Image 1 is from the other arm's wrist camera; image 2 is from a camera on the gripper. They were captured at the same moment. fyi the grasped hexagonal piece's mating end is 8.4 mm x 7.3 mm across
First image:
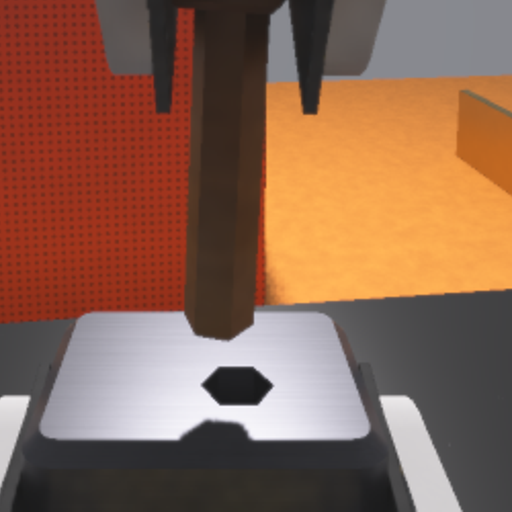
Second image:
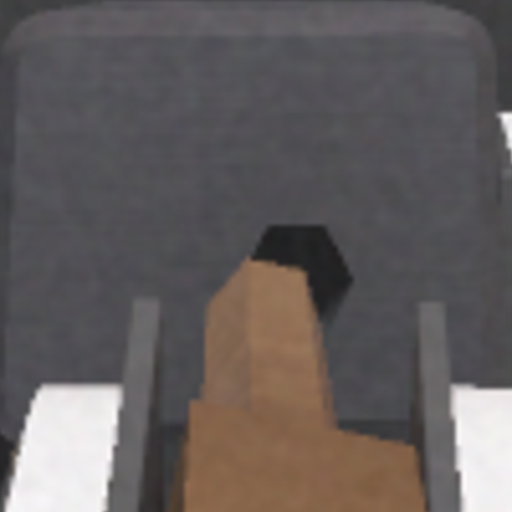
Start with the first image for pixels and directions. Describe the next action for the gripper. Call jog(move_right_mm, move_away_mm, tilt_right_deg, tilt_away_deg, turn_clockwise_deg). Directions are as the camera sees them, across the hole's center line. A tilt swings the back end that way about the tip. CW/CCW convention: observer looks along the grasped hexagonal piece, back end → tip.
jog(2.3, 1.1, -2, 6, -12)
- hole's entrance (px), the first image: (237,385)
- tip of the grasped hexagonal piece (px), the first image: (218,323)
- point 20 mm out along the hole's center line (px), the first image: (238,222)
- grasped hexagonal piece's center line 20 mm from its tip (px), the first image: (225,162)
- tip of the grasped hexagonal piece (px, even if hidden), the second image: (263,315)
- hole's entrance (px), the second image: (296,280)
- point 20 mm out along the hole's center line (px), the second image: (296,332)
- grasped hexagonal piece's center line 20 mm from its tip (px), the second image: (269,413)
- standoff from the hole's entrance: 8 mm
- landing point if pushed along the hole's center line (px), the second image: (265,295)
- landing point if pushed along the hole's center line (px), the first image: (218,390)
